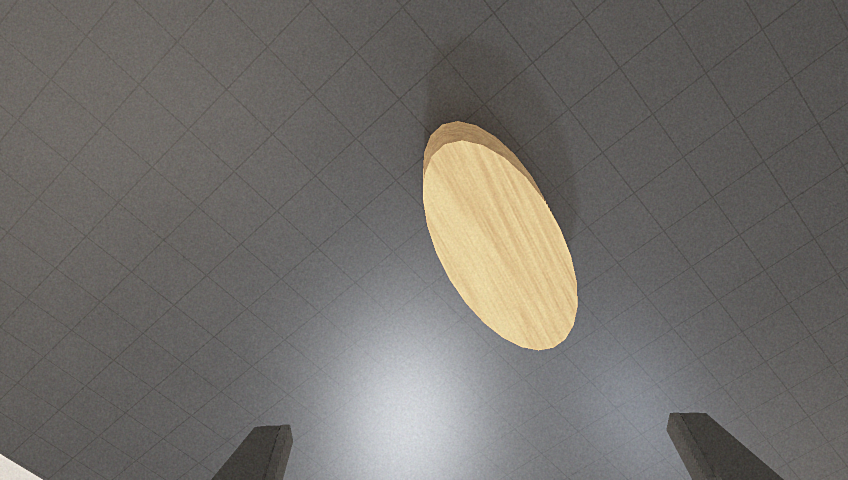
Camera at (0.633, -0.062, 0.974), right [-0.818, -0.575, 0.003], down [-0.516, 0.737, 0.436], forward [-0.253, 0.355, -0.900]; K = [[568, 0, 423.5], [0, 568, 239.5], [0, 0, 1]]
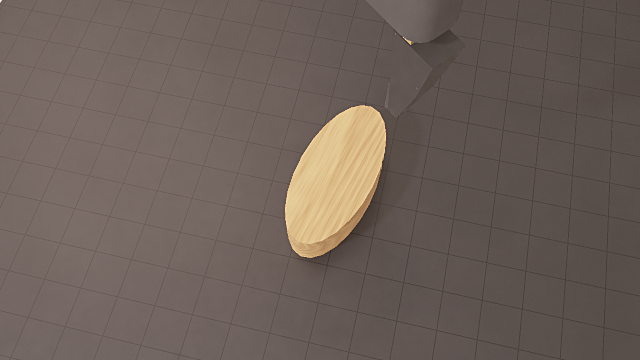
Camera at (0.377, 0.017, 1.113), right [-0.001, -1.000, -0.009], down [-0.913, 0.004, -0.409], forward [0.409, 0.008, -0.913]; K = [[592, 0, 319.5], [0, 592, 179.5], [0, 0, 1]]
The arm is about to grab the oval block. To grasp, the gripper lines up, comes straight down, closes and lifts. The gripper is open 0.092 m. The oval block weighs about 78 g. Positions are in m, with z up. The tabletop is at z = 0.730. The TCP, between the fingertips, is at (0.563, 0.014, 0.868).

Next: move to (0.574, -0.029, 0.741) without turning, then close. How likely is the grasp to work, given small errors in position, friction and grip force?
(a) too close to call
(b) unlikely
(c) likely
b
